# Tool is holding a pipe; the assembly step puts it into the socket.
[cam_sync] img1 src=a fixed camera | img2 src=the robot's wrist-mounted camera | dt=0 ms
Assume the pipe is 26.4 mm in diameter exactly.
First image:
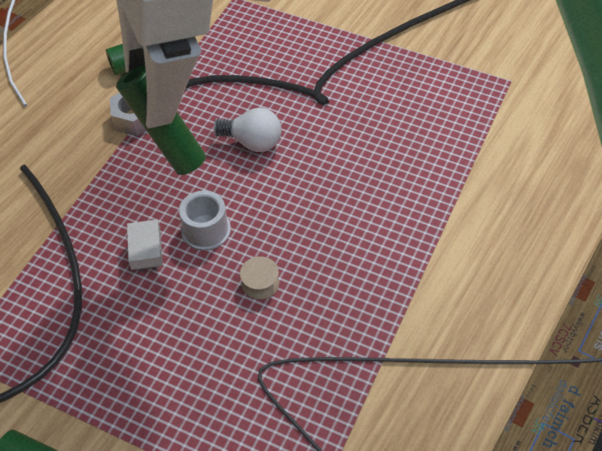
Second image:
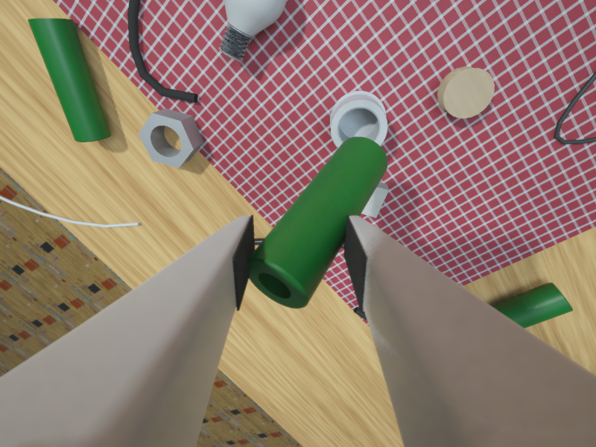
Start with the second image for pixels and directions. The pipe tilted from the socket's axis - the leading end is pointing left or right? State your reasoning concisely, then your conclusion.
Leading end at (362,160)
50 mm back along its center line: (316,225)
If it were straight, that would be at (367,203)
The difference has a component of 49.0 px left
At about 2.6 px/mm, that's 49.0 / 2.6 = 18.8 mm
Its tail end leans asin(18.8 / 50) = 22° that way, so its leading end points right
So: right

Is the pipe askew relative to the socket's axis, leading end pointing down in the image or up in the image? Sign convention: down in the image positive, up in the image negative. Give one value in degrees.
-16
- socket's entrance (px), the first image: (201,208)
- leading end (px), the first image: (190,163)
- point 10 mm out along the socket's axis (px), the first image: (200,201)
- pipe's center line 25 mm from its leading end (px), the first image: (173,138)
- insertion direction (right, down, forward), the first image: [0.02, 0.58, 0.81]
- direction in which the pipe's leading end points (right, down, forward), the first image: [0.43, 0.69, 0.58]
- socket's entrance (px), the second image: (358,129)
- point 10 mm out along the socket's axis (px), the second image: (359,133)
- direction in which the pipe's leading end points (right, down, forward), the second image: [0.49, -0.65, 0.58]
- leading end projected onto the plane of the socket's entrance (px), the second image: (358,132)
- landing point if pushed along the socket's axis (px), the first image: (199,209)
